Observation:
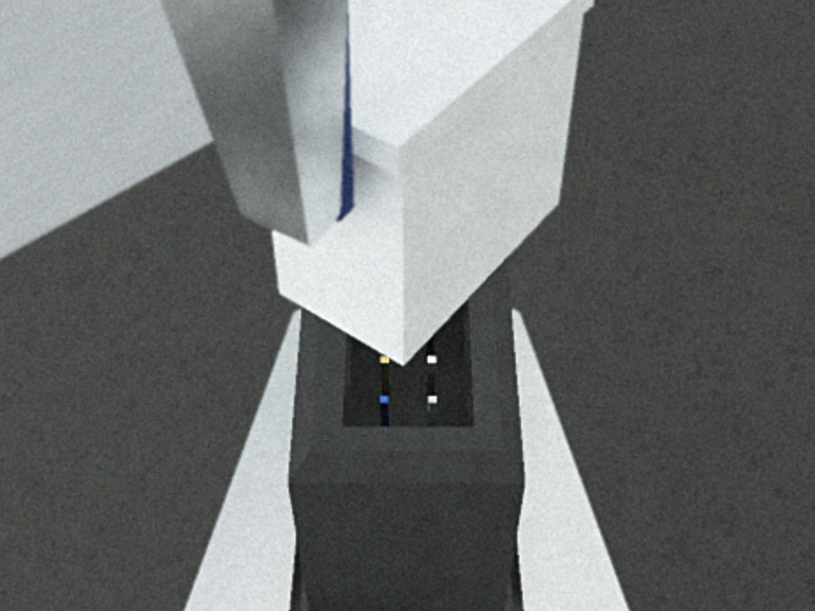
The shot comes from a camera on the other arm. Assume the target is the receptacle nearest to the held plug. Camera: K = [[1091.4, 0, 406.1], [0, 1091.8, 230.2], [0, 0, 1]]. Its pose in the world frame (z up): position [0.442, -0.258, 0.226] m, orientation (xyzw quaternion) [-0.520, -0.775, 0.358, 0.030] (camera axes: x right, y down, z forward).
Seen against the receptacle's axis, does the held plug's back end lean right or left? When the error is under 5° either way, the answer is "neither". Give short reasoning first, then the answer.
Leading end at (424, 248)
10 mm back along its center line: (426, 144)
If it were straight, that would be at (426, 151)
The difference has a component of 0.1 px left
At about 14.87 px/mm, that's 0.1 / 14.87 = 0.0 mm
Its back end leans asin(0.0 / 10) = 0° that way
Answer: neither
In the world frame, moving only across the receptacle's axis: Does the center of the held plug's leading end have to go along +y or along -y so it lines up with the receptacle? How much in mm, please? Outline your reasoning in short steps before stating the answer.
Move right ≈ -1.3 mm, along [-0.45, 0.83, -0.32]
Move to the far side ≈ 6.1 mm, along [-0.87, -0.49, -0.06]
y: -1.3 × 0.83 + 6.1 × -0.49 = -4.1 mm
Answer: -y, 4.1 mm
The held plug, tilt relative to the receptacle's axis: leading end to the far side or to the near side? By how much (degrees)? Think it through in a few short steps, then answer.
If it were straight, the held plug would be seen about 41° from end-on
It's seen about 45° from end-on
Its back end leans 45 - 41 = 4° to the far side, so its leading end points to the near side
Answer: near side, 4°
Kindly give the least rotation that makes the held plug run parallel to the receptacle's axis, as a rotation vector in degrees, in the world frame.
[-2, 3, -1]
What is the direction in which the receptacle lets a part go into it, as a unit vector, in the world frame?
[0.21, -0.26, -0.94]
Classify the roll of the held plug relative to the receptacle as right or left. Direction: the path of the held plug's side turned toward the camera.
left
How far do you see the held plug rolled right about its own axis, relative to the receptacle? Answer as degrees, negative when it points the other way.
-37
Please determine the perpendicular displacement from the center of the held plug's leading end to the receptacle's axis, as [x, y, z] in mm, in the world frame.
[-4.7, -4.0, 0.1]
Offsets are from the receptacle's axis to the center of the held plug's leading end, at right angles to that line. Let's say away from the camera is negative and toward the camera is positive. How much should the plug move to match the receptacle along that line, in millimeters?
-6.1 mm
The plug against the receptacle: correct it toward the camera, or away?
away
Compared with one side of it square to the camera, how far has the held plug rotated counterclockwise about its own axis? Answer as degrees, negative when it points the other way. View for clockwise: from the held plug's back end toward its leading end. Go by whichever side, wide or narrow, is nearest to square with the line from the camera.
-35
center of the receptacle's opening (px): (408, 330)
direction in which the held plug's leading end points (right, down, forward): [0.00, 0.72, 0.70]
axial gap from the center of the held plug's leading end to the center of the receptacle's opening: 18.4 mm
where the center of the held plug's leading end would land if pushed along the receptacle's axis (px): (422, 387)
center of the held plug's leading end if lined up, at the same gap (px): (408, 189)
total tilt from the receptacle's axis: 4°
